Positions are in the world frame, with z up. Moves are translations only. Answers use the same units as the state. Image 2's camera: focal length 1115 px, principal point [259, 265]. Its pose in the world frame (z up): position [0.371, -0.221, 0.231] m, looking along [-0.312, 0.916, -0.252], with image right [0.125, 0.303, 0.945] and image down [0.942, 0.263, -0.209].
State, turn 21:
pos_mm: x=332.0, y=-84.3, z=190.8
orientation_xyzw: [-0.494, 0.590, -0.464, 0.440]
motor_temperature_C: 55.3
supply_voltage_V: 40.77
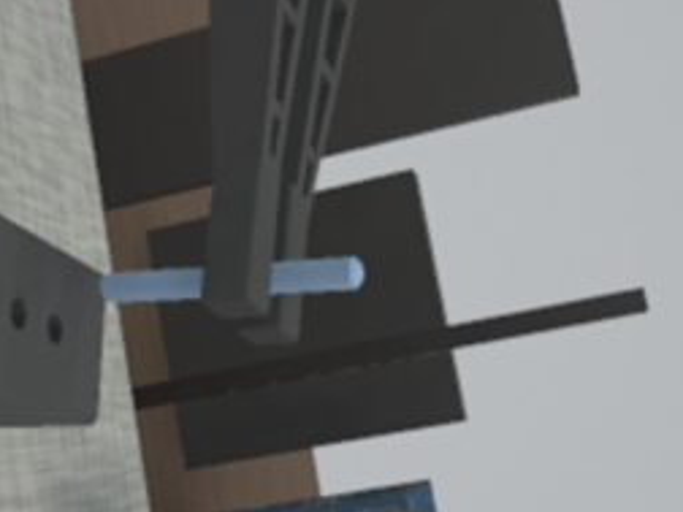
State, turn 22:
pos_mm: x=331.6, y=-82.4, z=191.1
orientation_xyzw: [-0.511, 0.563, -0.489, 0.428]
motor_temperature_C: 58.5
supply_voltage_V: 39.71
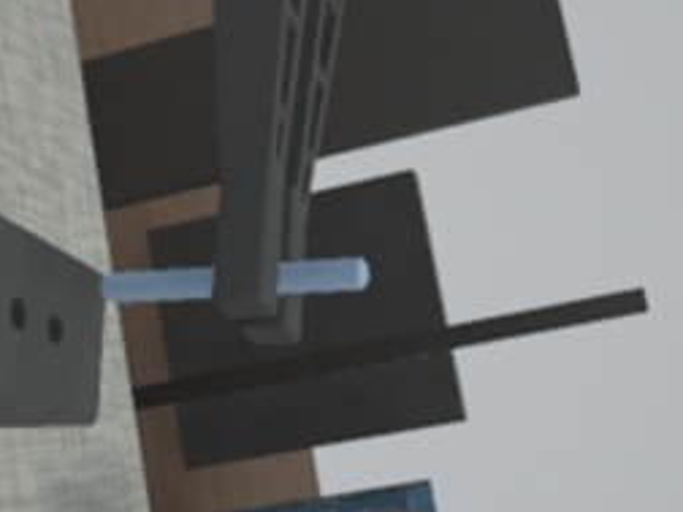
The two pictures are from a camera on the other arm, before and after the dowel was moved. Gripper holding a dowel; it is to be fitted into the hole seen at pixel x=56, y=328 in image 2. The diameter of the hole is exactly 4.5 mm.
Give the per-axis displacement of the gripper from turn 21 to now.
x=-0.4, y=1.9, z=0.3
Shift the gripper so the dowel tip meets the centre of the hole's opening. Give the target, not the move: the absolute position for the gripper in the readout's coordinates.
x=336.2, y=-83.2, z=183.5
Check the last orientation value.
[-0.511, 0.563, -0.489, 0.428]
